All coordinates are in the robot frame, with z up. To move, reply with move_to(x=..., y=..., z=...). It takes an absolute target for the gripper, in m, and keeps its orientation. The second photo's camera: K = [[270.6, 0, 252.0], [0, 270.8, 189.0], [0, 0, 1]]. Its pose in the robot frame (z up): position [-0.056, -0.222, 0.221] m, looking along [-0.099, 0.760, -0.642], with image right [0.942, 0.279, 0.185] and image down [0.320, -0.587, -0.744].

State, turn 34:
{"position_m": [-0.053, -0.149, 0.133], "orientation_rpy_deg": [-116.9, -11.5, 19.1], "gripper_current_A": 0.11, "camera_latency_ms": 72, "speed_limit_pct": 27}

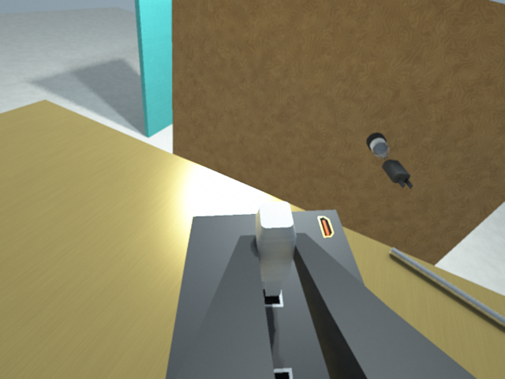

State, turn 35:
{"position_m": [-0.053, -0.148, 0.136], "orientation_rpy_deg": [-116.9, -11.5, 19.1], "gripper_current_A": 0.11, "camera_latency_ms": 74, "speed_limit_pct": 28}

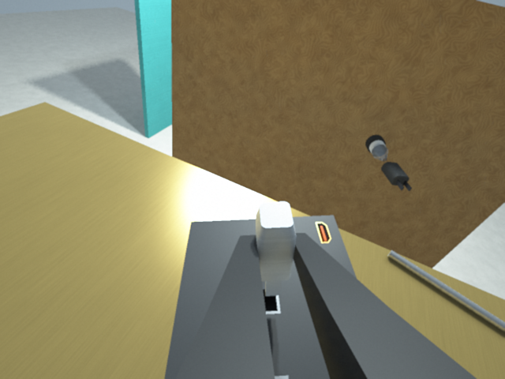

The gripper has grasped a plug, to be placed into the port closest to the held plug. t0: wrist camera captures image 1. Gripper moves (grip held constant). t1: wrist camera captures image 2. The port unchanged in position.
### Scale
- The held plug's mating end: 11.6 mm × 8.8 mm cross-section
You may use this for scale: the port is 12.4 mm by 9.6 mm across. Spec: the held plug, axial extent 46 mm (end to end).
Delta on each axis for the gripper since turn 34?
[0.000, 0.001, 0.003]

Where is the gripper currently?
[-0.053, -0.148, 0.136]
